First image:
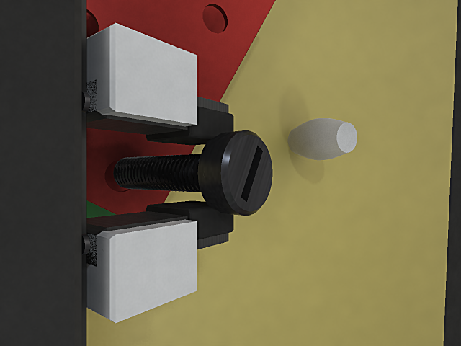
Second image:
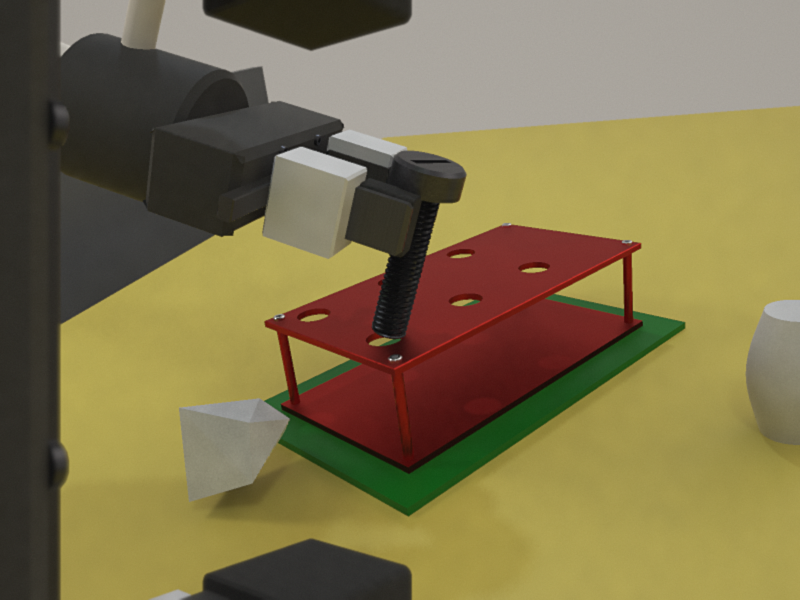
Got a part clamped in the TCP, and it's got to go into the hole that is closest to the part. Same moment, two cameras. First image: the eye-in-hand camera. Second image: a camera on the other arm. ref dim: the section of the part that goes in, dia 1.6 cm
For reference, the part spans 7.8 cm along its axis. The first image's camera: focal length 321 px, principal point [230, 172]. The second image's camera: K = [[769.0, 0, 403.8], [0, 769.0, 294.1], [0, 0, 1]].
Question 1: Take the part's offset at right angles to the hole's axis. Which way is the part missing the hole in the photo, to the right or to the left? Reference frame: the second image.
It's missing it to the right.
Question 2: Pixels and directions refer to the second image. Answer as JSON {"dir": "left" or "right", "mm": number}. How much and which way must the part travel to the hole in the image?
{"dir": "left", "mm": 2.2}
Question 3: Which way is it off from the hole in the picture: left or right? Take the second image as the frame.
Right
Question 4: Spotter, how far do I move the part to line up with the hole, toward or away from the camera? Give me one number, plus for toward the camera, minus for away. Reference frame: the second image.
+0.8 mm
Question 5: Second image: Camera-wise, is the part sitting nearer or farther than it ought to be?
farther
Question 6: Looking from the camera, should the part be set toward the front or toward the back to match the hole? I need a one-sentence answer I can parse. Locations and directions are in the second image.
It should be set toward the front.
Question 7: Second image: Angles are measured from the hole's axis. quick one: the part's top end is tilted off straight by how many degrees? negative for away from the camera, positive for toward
+5.7°
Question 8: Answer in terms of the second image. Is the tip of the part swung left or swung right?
It's swung left.
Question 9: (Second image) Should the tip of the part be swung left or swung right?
It should be swung right.
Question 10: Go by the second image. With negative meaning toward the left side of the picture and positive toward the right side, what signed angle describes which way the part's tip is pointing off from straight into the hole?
-19.7°
